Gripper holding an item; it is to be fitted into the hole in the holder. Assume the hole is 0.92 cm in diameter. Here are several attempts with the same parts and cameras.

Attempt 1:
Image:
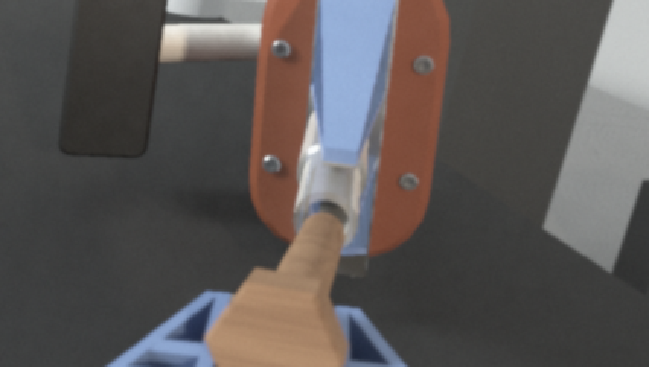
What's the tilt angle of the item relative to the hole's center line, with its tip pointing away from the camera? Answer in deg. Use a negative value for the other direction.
+15

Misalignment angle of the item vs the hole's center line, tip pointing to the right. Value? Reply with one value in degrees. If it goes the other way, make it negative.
+4
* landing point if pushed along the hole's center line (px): (324, 222)
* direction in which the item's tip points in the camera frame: [0.15, 0.07, 0.99]

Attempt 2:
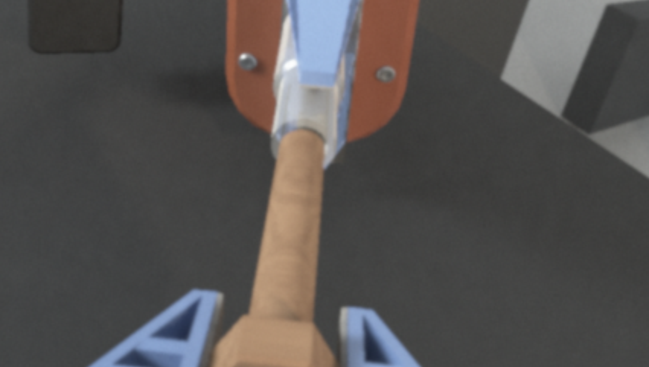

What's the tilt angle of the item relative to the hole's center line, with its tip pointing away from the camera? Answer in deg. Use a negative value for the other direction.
+3

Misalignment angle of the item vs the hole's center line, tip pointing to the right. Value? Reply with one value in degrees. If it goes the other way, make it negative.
+1
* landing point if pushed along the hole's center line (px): (303, 130)
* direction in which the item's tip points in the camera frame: [0.08, -0.37, 0.92]

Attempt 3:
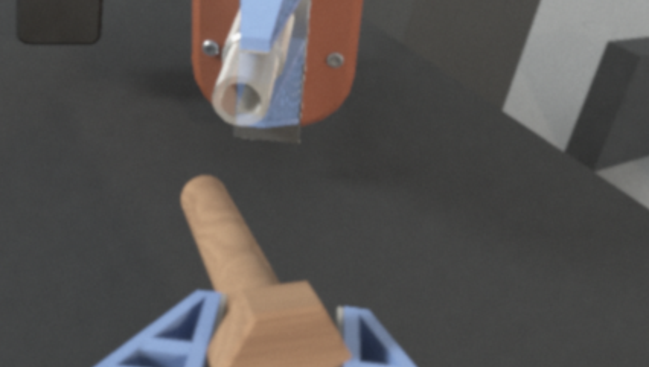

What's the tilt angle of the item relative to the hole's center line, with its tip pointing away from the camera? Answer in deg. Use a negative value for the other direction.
+21

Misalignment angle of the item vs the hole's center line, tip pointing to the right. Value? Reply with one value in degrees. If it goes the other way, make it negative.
-17
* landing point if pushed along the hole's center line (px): (229, 114)
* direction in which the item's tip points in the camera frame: [-0.31, -0.12, 0.94]

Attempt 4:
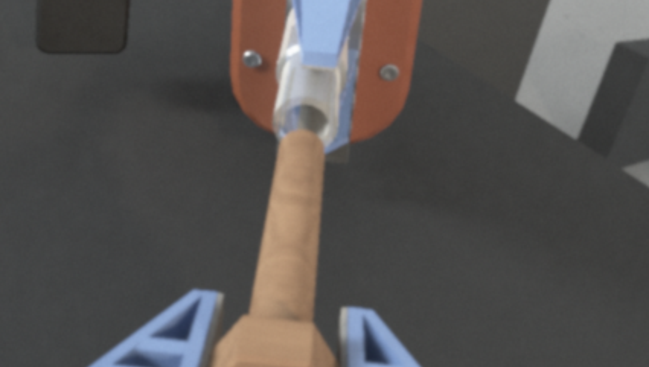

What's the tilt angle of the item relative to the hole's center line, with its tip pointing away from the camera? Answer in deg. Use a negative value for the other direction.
0

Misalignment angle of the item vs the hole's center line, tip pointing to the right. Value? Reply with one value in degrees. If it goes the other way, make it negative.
0
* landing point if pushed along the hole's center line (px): (305, 125)
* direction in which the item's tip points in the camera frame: [0.08, -0.37, 0.92]

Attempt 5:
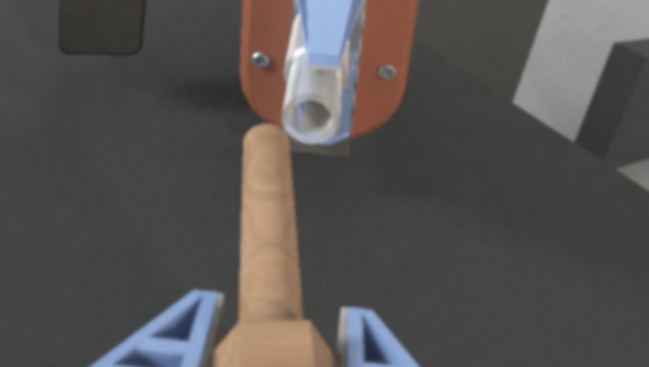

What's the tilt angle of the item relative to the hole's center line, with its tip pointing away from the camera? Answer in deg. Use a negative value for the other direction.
-1

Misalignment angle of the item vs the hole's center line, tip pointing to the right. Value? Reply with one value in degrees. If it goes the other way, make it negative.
-8
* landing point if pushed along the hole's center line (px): (279, 82)
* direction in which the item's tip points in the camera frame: [-0.05, -0.40, 0.92]

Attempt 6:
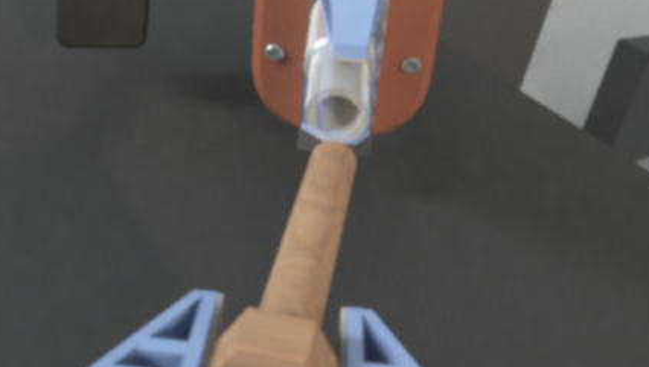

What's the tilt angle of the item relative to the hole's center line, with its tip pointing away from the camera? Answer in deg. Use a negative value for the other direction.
+3

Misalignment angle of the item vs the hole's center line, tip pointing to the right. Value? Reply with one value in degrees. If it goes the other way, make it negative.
+7
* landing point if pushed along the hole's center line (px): (335, 129)
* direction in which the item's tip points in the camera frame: [0.20, -0.32, 0.93]

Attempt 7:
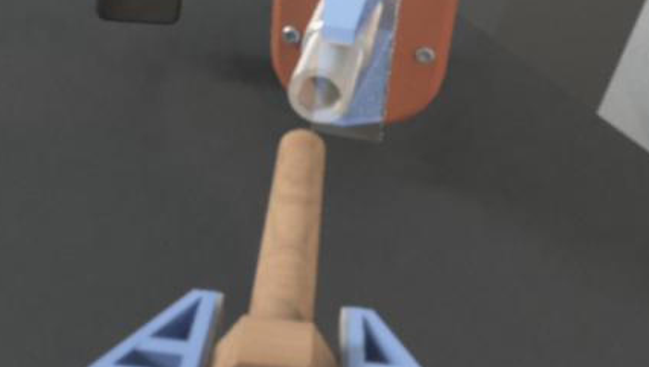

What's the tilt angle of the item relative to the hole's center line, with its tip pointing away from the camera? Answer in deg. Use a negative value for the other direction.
+3

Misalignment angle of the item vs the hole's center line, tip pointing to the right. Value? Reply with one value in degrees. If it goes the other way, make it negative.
-7
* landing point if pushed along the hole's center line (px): (317, 104)
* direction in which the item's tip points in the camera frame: [0.08, -0.37, 0.92]

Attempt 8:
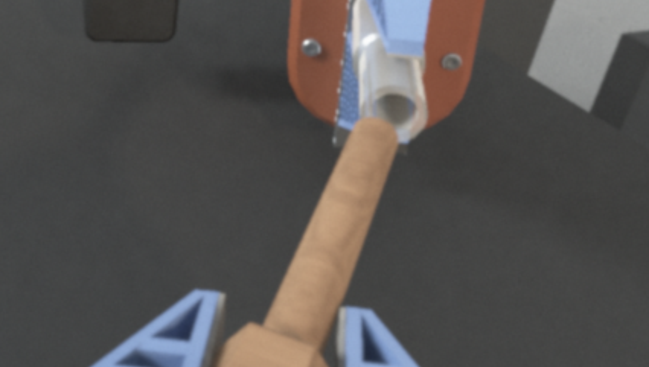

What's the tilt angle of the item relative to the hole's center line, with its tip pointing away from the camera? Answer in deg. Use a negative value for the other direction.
-5

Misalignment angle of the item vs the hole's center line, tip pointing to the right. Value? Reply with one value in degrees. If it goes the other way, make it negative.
+16
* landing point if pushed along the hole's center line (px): (374, 107)
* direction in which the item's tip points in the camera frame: [0.35, -0.47, 0.81]
